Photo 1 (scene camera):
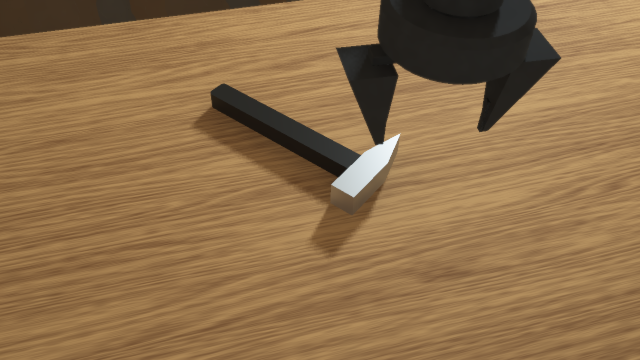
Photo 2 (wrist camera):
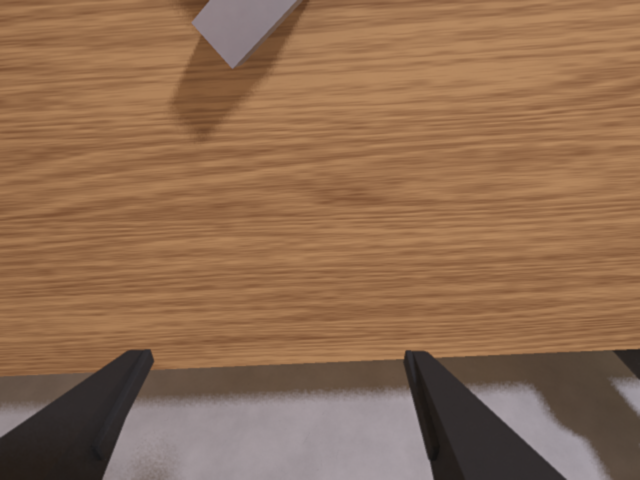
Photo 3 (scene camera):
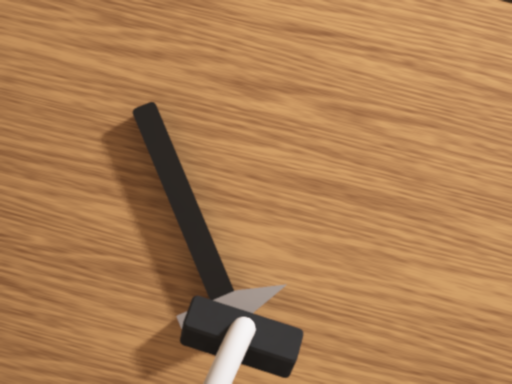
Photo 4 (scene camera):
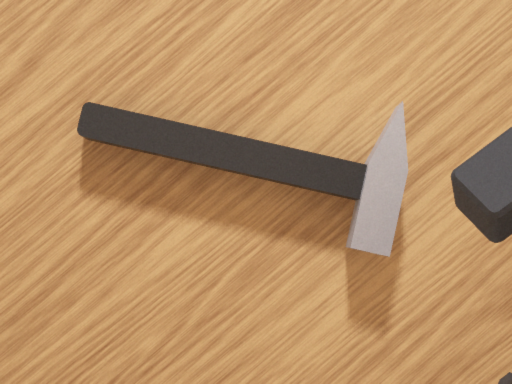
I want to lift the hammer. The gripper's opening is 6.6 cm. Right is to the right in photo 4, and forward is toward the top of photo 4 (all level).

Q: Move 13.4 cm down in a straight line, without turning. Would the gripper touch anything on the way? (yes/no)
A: no
